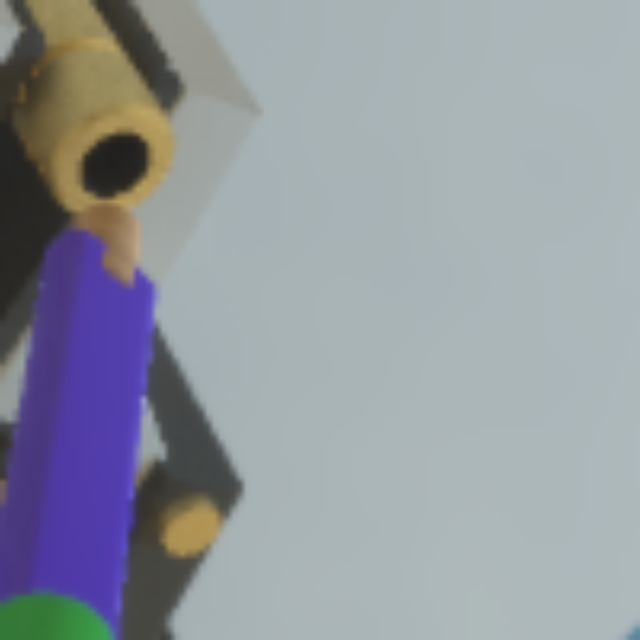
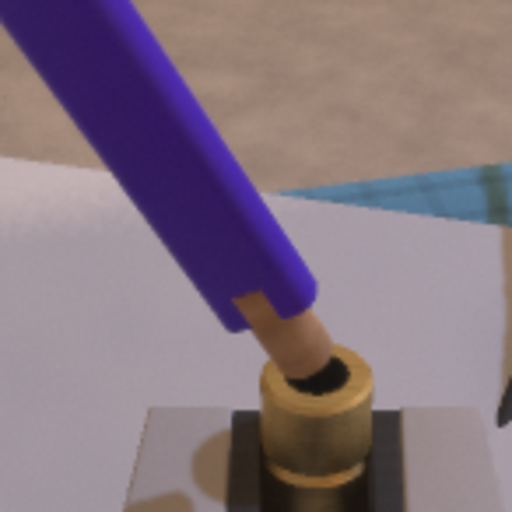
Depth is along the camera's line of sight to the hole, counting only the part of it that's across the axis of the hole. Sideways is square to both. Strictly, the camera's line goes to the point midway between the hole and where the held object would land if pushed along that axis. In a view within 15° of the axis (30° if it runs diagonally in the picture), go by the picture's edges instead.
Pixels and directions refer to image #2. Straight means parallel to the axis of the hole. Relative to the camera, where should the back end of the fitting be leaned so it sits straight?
Away from the camera
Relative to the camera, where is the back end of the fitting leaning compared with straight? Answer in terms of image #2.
Toward the camera
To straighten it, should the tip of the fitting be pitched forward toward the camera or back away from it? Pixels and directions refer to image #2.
The tip should be pitched forward toward the camera.
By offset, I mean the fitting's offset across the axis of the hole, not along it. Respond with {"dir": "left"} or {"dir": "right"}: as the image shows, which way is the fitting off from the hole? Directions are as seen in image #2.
{"dir": "left"}
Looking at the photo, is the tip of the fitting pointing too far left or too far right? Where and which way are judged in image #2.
It's pointing too far right.
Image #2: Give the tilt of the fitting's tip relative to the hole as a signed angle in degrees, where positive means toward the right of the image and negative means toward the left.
+27°
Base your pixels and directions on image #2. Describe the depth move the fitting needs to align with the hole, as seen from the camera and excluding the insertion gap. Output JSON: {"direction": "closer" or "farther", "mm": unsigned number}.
{"direction": "farther", "mm": 2.6}
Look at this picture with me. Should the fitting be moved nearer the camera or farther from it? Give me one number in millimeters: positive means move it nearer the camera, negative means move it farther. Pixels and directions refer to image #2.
-2.6 mm
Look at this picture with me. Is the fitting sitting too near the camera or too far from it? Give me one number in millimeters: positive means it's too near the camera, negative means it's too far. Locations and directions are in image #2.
+2.6 mm
